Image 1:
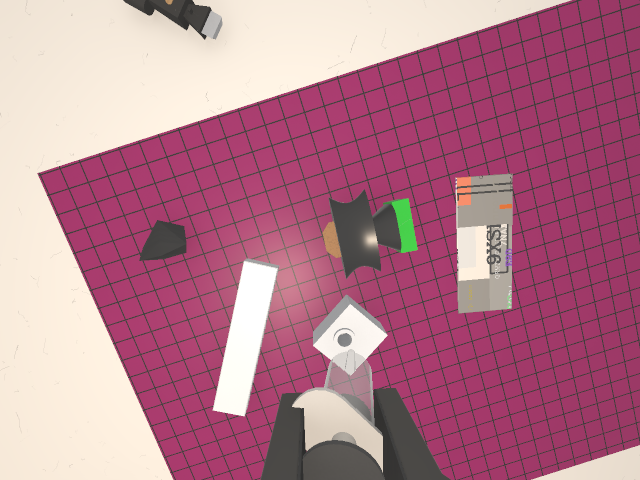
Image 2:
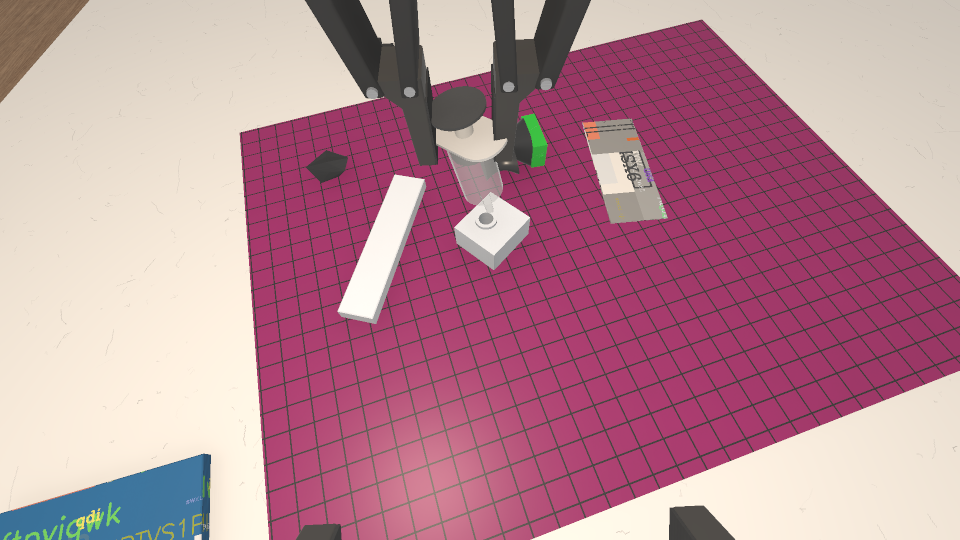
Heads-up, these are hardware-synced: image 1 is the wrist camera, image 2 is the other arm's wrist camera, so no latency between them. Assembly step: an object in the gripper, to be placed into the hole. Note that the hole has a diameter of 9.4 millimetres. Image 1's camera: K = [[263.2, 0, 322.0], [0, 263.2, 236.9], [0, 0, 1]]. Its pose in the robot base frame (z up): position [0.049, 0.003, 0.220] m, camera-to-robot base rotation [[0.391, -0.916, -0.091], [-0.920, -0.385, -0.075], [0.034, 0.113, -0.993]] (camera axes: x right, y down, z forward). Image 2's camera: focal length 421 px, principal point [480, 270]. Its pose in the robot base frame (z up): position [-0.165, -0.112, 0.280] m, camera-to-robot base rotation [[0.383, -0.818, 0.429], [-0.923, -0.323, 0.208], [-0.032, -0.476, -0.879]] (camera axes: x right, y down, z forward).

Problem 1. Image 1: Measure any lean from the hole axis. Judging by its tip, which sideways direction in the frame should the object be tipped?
Left
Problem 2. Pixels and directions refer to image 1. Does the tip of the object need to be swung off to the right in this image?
No.
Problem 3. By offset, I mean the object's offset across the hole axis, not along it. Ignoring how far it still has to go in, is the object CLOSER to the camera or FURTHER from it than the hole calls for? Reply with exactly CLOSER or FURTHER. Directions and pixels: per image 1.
FURTHER
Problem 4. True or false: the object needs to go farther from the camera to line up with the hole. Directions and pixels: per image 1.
False
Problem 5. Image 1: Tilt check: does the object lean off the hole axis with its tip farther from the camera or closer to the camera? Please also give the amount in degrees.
Farther, 3.6°
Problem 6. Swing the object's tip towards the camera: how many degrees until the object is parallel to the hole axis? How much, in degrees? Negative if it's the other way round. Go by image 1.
3.6
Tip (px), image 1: [351, 352]
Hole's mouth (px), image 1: [344, 339]
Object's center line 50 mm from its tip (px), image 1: [346, 415]
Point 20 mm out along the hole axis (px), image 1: [348, 357]
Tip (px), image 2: [490, 210]
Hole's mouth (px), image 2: [486, 218]
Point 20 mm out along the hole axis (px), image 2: [485, 198]
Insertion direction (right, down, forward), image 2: [0.03, 0.48, 0.88]
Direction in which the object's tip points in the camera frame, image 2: [0.22, 0.48, 0.85]
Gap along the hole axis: 11 mm
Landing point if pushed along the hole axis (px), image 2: [490, 221]
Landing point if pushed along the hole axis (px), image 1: [348, 342]
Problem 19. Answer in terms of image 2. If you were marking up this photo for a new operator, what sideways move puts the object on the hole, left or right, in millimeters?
Left, 3 mm
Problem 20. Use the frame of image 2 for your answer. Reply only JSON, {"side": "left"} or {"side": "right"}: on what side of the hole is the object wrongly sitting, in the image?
{"side": "right"}
